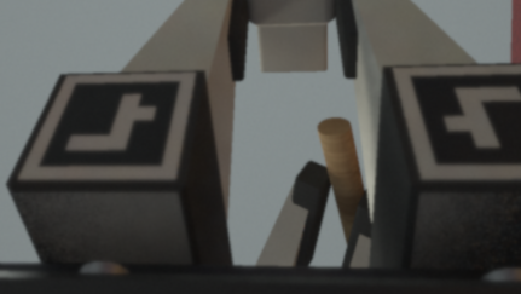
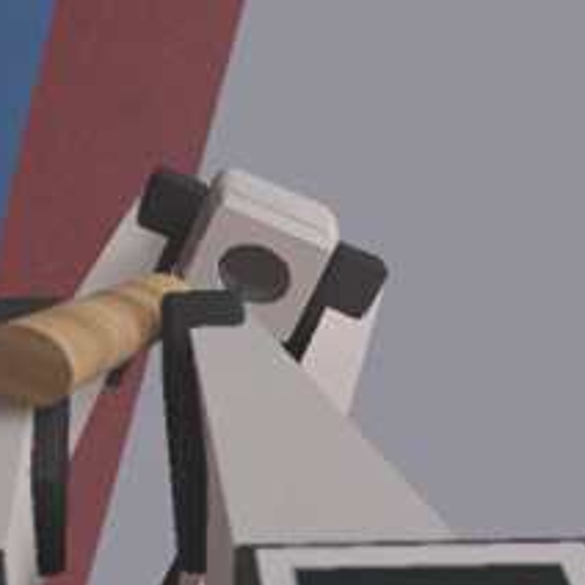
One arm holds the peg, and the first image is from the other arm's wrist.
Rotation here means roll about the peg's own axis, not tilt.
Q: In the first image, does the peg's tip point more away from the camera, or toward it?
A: toward
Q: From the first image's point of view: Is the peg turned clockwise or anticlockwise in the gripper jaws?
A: anticlockwise
